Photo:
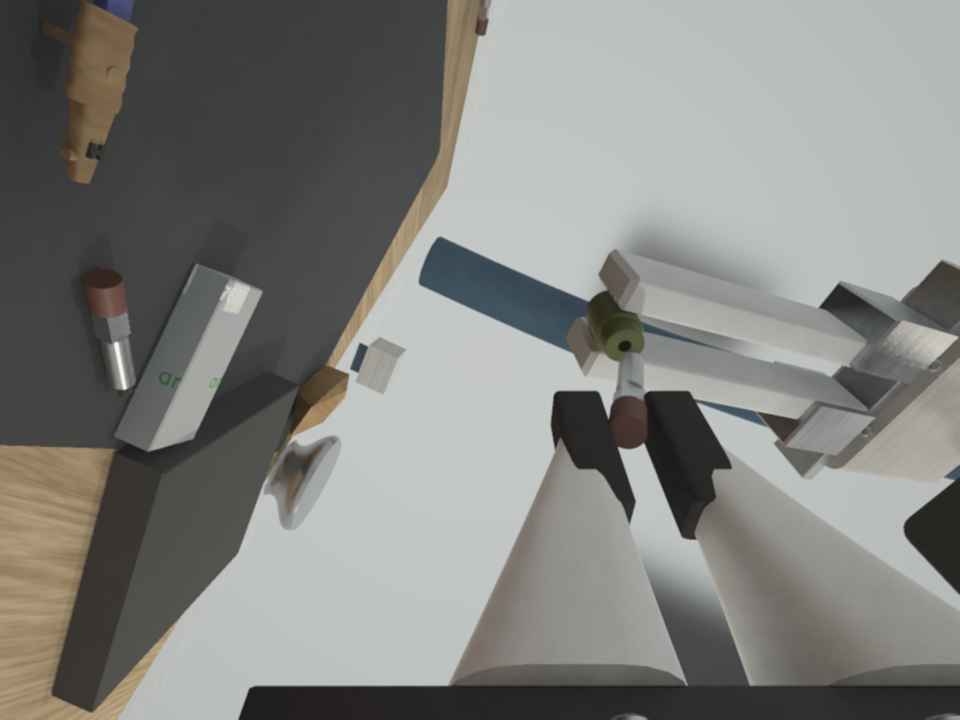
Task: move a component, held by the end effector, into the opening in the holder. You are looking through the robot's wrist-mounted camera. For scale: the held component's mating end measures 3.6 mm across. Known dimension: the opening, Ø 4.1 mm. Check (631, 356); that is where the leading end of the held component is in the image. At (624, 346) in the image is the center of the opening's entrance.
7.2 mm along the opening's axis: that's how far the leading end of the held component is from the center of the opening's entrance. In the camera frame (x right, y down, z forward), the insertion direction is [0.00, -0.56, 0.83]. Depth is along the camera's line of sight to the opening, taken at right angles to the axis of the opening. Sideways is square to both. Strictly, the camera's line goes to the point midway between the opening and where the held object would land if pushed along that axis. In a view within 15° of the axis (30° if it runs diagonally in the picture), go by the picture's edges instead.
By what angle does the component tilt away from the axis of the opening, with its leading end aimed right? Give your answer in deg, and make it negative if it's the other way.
10
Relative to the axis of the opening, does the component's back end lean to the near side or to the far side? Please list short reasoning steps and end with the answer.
Leading end at (631, 356)
30 mm back along its center line: (628, 403)
If it were straight, that would be at (664, 426)
The difference has a component of 28.7 px to the near side
At about 3.16 px/mm, that's 28.7 / 3.16 = 9.1 mm
Its back end leans asin(9.1 / 30) = 18° that way, so its leading end points to the far side
Answer: Near side
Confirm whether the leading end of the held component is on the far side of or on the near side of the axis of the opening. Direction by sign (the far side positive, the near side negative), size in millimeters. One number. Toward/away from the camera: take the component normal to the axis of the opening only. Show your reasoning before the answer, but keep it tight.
Leading end at (631, 356), opening at (624, 346)
Gap along the axis ≈ 7.2 mm
Pushed straight in, it lands at (625, 342)
Its miss has a component of 2.8 px to the near side
Scale that way ≈ 2.72 px/mm
Offset = 2.8 / 2.72 = 1.0 mm
Answer: -1.0
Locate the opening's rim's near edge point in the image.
(622, 341)
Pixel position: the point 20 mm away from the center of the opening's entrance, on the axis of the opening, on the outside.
(643, 386)
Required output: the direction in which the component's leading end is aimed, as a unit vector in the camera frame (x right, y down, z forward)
[0.30, -0.37, 0.88]
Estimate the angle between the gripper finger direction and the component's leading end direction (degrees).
20
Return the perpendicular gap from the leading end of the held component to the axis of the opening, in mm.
1.2
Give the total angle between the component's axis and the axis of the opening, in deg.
20
